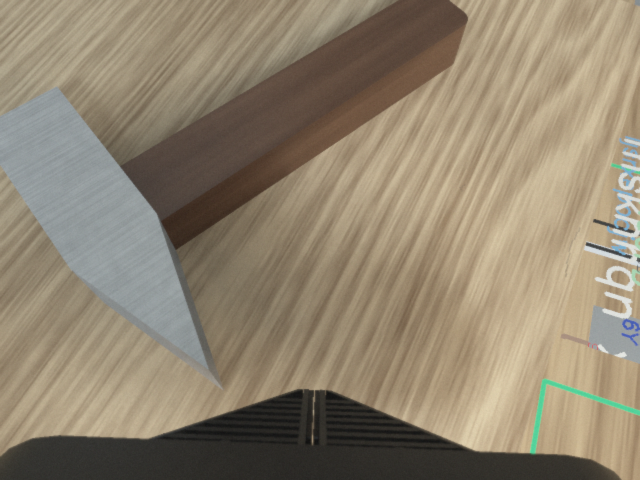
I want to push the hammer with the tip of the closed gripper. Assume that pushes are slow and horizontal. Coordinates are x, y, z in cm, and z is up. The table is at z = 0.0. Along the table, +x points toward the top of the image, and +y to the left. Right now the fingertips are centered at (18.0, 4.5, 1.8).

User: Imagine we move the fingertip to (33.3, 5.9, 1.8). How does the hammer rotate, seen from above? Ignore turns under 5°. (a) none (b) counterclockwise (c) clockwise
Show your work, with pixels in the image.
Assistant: The push goes from (314, 398) to (280, 14).
In the image, it goes mostly up.
The center of mass is at (118, 210). Projected to the push's height, it's at (115, 205).
The push's line passes right of the center of mass.
Pushing up, right of the center of mass, turns it counterclockwise.
Answer: b
